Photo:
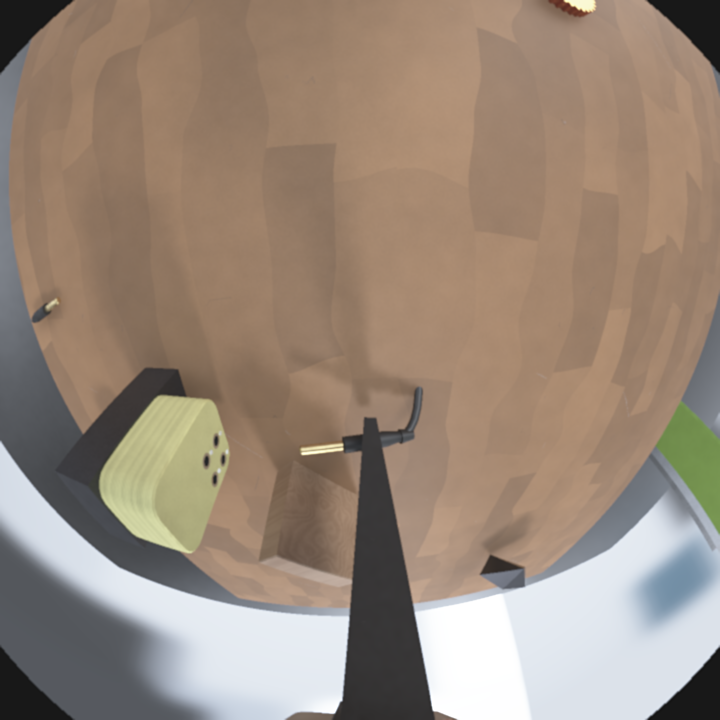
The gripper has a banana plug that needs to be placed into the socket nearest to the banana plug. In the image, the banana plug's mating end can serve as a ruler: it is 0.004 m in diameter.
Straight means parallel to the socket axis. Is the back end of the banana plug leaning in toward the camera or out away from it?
away
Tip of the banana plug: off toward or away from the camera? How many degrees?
Toward, 10°
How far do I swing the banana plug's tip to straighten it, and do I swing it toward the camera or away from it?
10°, away from the camera
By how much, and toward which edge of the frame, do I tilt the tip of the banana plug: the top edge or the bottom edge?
9° toward the top edge
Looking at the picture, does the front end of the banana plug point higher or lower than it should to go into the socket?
lower
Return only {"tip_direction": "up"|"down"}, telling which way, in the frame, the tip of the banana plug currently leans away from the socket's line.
{"tip_direction": "down"}
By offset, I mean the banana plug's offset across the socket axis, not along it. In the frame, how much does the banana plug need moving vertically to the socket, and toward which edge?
0.9 mm, toward the top edge
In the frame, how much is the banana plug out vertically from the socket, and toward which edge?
0.9 mm, toward the bottom edge
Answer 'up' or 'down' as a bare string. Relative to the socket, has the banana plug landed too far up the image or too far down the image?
down
